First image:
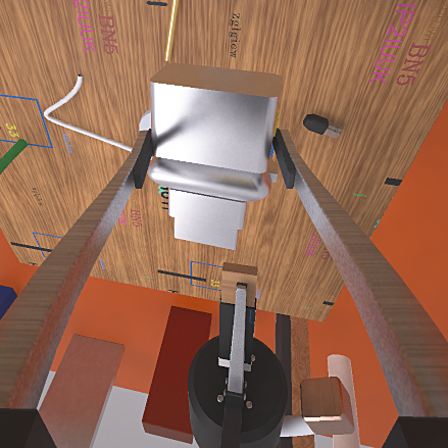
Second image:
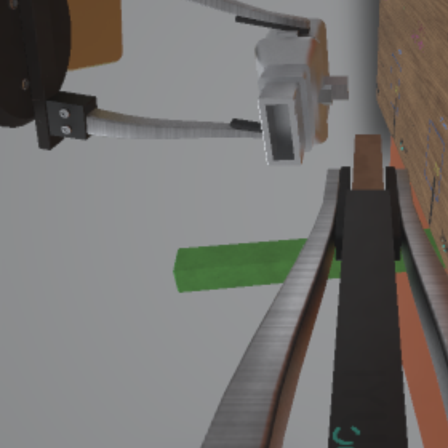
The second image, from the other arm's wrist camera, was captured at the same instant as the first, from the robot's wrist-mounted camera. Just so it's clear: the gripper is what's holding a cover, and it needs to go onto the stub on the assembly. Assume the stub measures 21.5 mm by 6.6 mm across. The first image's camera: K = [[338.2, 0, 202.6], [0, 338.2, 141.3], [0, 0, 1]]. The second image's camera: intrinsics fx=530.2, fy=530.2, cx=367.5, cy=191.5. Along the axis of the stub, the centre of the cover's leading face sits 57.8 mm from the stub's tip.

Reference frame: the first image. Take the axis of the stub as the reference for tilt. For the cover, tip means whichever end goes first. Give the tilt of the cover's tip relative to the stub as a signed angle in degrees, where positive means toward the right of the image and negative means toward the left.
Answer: -4°
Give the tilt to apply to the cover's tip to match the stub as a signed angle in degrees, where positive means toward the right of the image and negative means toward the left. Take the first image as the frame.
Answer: +4°
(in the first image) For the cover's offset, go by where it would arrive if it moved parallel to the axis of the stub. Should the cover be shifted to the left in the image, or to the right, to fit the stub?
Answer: It should be shifted to the right.
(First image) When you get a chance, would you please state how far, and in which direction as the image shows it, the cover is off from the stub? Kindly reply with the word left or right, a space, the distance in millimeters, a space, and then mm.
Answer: left 17.5 mm
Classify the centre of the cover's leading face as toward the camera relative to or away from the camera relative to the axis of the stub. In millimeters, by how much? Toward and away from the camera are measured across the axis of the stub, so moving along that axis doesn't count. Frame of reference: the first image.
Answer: 30.7 mm toward
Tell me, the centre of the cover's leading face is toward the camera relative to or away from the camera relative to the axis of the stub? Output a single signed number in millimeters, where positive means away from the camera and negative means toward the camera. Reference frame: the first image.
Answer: -30.7
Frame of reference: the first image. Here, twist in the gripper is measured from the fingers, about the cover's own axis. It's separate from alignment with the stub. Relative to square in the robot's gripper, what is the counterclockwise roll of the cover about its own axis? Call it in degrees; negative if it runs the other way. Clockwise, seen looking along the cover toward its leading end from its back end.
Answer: -12
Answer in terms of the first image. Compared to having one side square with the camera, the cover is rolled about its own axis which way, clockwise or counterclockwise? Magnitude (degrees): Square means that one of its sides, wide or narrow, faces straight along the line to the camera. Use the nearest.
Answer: 9 degrees clockwise
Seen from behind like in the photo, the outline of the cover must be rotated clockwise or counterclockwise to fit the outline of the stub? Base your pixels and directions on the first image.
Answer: counterclockwise
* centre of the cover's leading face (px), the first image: (207, 233)
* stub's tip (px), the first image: (239, 268)
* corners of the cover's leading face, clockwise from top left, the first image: (181, 218), (239, 229), (235, 250), (173, 238)
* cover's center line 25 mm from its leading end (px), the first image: (210, 190)
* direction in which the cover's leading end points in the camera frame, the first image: [-0.05, 0.87, 0.49]
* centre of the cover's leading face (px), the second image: (280, 133)
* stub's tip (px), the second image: (367, 172)
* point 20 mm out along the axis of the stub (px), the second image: (367, 141)
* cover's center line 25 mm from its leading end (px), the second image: (289, 105)
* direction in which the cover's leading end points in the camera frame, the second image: [-0.01, 0.55, -0.84]
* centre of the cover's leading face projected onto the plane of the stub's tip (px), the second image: (250, 215)
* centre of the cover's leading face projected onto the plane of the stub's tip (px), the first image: (208, 313)
